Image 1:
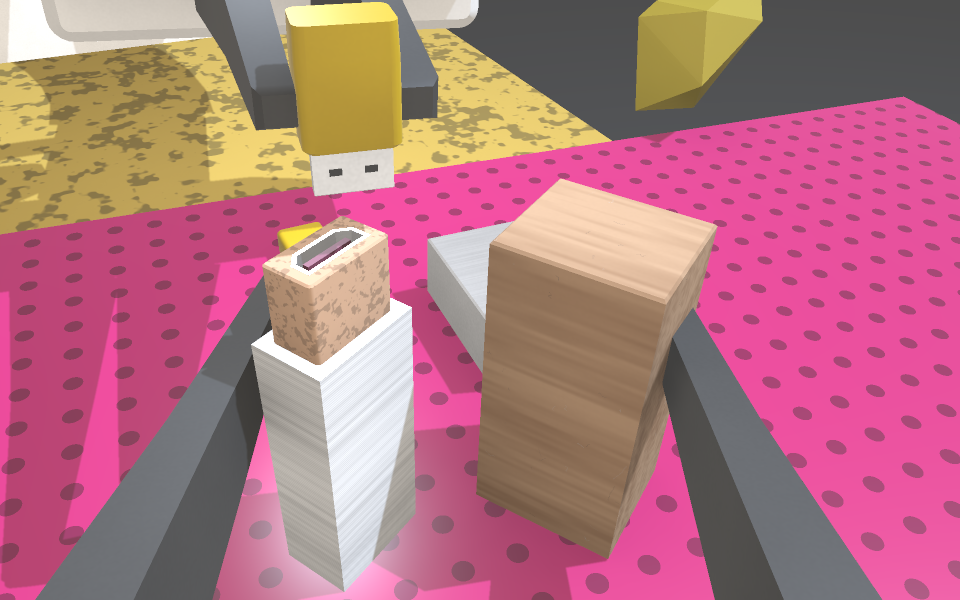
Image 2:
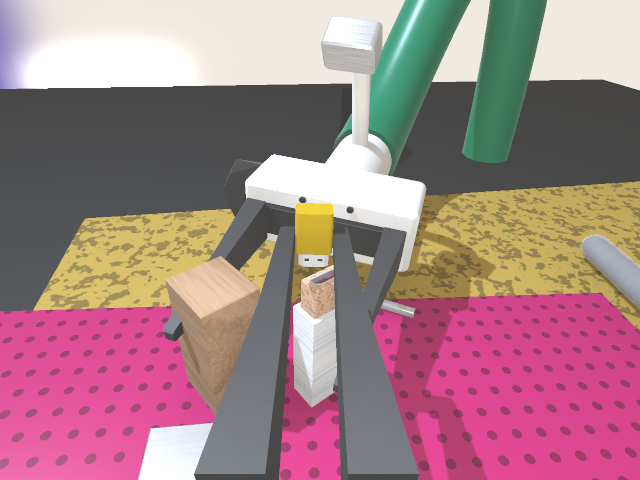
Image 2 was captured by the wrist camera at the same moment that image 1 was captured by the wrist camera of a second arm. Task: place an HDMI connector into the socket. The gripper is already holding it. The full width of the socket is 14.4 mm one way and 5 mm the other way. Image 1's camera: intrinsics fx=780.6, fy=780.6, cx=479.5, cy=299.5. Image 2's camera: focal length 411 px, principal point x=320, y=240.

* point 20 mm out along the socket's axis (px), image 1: x=317, y=146
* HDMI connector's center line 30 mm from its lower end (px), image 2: x=314, y=208
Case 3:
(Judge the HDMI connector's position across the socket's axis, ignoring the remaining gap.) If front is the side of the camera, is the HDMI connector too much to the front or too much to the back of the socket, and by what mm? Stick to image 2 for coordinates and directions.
Too much to the front, 3 mm.
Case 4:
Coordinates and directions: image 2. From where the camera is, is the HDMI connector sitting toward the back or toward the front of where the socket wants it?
front
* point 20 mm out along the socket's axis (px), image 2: x=326, y=243
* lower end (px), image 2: x=313, y=264
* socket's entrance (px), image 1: x=326, y=248
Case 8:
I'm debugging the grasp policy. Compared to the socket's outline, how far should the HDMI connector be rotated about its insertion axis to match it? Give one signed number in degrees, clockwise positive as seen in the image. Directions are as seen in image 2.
-39°
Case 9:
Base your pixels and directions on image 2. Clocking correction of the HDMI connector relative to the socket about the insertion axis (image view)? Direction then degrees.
CCW 39 deg
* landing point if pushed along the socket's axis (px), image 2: x=312, y=281
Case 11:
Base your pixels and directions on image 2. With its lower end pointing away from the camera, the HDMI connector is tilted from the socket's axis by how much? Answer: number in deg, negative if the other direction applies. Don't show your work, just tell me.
0
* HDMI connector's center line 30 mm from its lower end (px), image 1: x=341, y=14
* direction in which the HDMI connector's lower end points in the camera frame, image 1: [-0.04, 0.80, 0.60]
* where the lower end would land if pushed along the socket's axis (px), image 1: x=356, y=234
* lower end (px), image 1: x=352, y=186
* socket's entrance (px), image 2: x=324, y=277
